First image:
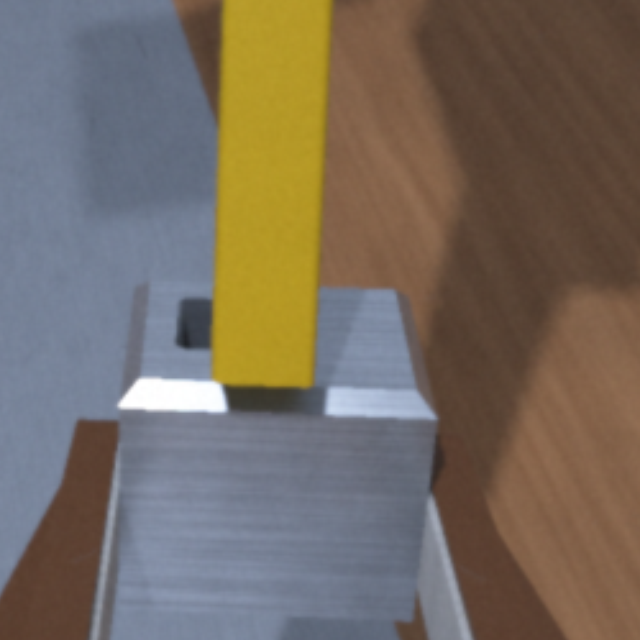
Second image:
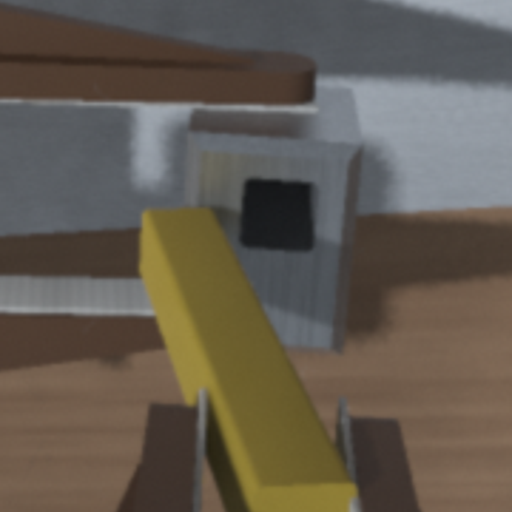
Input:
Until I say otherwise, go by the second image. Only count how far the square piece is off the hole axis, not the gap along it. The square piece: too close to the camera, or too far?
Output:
Too far

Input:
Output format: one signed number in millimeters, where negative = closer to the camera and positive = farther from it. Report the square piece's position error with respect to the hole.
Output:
3

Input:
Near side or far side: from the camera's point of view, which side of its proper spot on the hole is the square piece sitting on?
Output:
Far side

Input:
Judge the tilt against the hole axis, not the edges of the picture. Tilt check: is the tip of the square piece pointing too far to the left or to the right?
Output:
left

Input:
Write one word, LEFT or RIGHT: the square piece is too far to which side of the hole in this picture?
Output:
LEFT

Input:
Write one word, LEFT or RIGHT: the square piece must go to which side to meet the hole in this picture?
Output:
RIGHT

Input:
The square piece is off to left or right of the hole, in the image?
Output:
Left
